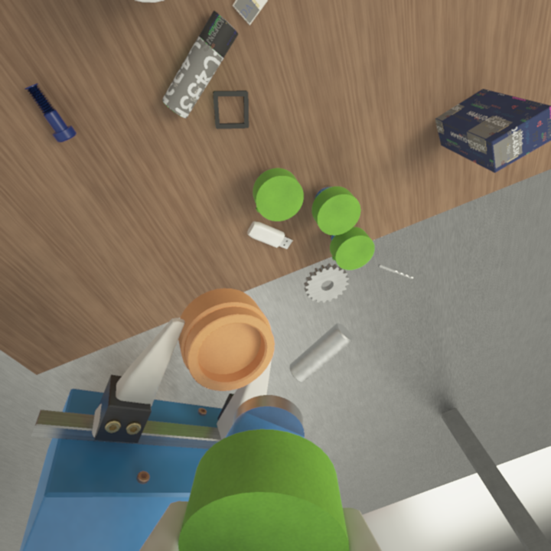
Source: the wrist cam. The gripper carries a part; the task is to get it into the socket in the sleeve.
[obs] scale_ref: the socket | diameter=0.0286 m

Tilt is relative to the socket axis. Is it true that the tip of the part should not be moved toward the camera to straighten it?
No
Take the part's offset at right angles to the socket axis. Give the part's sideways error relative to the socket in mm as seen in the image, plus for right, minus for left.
+2.7 mm
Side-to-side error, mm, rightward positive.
2.7 mm
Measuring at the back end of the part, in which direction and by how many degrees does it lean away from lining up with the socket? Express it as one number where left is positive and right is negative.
+20°
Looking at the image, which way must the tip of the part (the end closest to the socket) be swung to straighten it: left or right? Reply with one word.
left
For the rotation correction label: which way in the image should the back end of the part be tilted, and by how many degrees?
Right, 20°
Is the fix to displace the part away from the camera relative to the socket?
No
